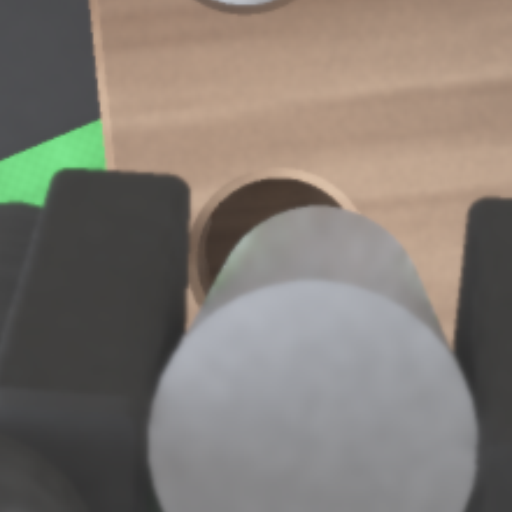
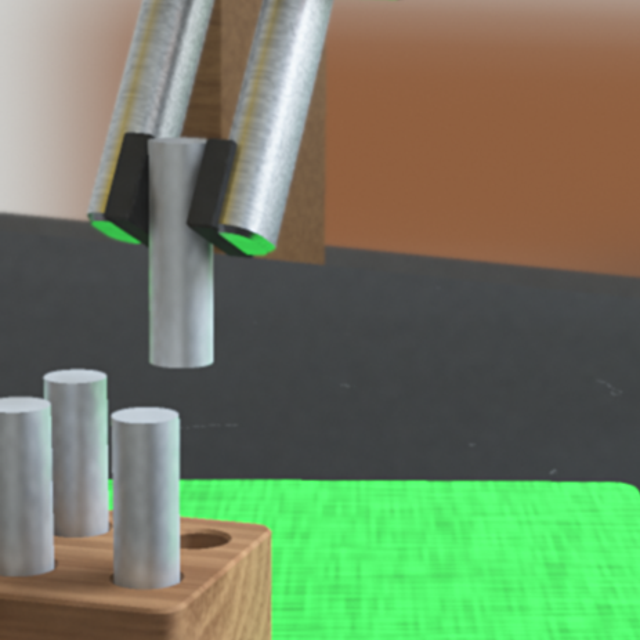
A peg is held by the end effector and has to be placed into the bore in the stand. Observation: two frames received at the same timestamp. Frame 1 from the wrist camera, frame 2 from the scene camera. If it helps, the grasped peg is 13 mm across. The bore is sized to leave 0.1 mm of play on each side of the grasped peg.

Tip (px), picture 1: (319, 311)
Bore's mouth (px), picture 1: (278, 260)
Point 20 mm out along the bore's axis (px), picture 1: (271, 281)
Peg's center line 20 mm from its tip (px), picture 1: (316, 354)
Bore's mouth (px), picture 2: (196, 538)
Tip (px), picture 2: (181, 361)
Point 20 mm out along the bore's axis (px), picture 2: (196, 448)
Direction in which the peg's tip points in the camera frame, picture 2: [-0.04, 0.98, 0.20]
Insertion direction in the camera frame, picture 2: [-0.03, 0.98, 0.21]
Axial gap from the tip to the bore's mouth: 38.6 mm
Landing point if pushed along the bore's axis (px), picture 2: (182, 536)
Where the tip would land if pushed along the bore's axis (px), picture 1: (322, 264)

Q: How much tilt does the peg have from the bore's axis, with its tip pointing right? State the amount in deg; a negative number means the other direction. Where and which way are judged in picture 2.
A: 0

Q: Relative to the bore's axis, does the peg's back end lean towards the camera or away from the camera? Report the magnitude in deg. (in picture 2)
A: 1° away

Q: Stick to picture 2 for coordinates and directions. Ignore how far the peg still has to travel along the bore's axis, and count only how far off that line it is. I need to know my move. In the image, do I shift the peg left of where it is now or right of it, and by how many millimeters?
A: Right of it, 3.0 mm

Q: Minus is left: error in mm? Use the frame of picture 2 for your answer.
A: -3.0 mm

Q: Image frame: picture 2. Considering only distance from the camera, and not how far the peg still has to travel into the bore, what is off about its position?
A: It is too far from the camera
